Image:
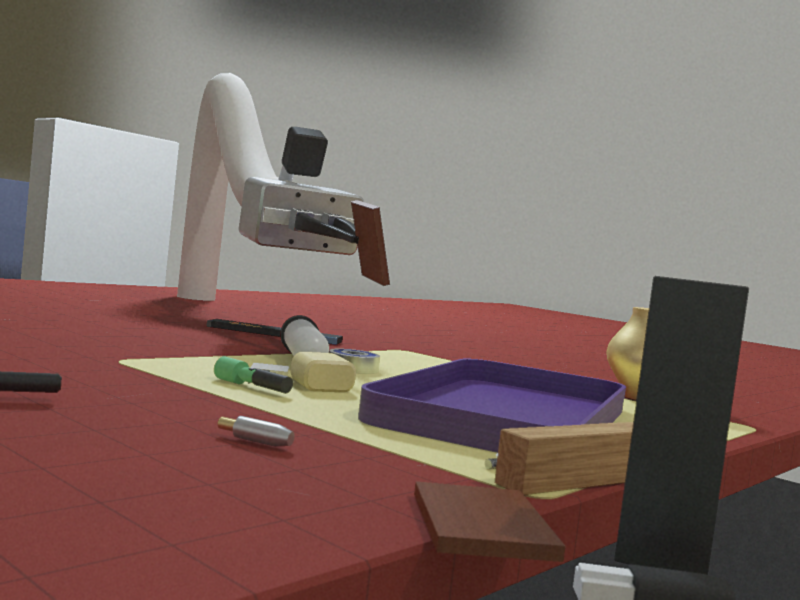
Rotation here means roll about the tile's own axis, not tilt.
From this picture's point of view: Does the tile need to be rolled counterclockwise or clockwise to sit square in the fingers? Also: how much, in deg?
18.8 degrees clockwise
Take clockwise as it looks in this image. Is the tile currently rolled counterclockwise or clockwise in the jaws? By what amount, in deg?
18.8 degrees counterclockwise
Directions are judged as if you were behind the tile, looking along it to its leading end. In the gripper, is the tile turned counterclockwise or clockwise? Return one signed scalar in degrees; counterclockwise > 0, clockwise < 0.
-18.8
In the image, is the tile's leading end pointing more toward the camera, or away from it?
toward
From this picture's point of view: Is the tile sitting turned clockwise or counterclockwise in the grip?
counterclockwise
